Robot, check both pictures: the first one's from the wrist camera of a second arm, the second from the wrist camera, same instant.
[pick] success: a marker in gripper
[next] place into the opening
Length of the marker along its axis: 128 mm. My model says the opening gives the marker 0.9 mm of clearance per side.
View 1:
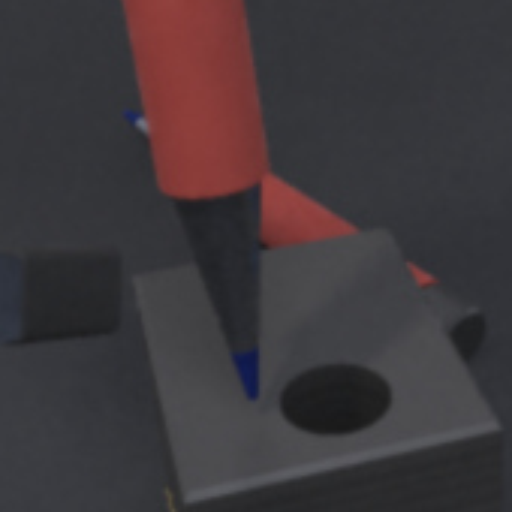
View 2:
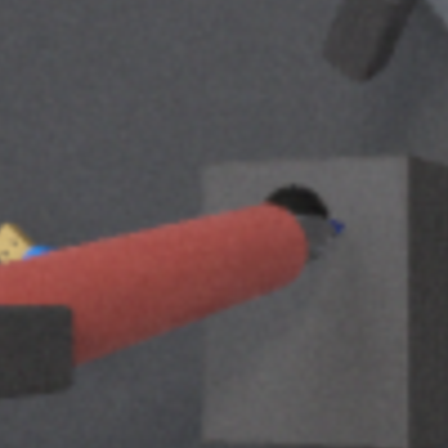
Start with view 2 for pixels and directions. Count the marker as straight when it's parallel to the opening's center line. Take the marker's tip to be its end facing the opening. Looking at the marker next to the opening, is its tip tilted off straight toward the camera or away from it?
Its tip is tilted off away from the camera.
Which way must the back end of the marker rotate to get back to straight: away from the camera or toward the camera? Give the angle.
Away from the camera, 3°
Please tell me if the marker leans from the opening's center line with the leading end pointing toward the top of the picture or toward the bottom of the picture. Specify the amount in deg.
9° up
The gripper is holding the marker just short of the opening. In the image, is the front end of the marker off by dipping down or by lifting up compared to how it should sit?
up
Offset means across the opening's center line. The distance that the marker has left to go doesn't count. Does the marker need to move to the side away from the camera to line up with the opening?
Yes
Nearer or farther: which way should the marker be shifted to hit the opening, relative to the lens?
Farther
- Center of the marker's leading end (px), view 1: (253, 398)
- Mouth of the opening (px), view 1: (335, 398)
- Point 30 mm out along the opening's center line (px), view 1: (322, 223)
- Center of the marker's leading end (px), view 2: (341, 225)
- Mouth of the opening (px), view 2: (292, 225)
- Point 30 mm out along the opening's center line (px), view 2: (219, 217)
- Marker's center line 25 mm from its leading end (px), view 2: (288, 241)
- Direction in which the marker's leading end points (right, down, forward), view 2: [0.33, -0.14, 0.93]
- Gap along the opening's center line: 3 mm
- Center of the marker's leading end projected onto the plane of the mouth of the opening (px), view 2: (347, 226)
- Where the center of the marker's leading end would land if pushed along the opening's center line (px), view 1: (255, 414)
